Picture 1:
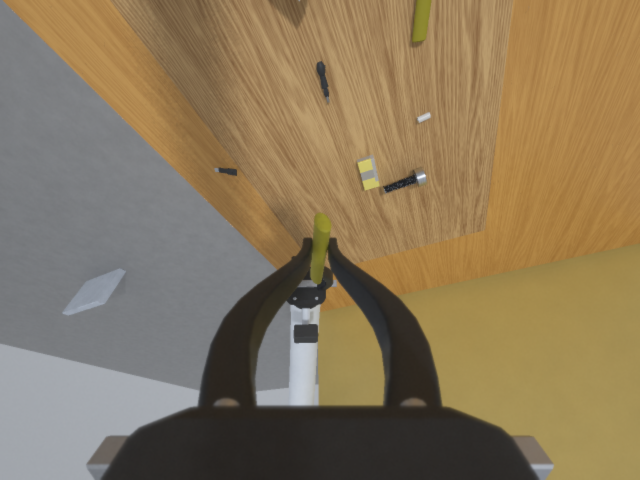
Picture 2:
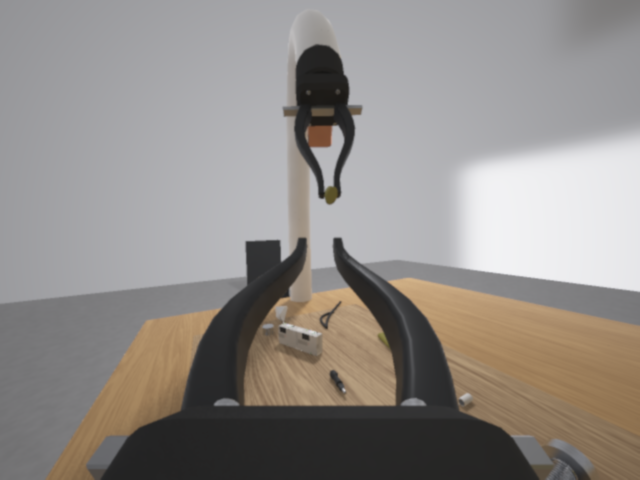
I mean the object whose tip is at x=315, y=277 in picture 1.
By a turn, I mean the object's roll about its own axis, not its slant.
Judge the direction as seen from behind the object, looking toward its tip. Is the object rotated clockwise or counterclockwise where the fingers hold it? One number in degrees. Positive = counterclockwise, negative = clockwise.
+20
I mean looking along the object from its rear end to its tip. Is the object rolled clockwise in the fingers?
No
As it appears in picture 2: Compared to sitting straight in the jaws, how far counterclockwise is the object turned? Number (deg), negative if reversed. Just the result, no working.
-20
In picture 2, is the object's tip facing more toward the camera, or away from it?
Toward
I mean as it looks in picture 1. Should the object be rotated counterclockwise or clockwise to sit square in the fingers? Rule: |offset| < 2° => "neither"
Clockwise
